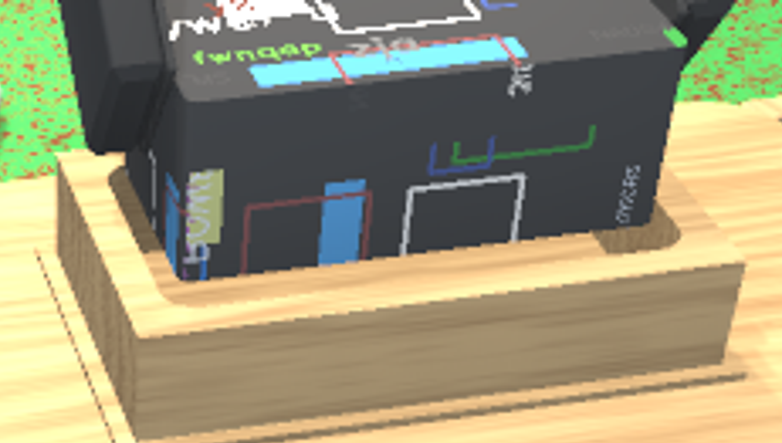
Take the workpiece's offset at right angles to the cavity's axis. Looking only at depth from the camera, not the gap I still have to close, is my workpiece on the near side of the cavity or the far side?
It's on the far side.
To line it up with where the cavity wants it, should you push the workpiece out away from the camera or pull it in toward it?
Pull in
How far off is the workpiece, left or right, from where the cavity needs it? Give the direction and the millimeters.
1 mm left
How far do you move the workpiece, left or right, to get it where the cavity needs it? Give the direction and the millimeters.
1 mm right
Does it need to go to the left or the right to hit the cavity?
right
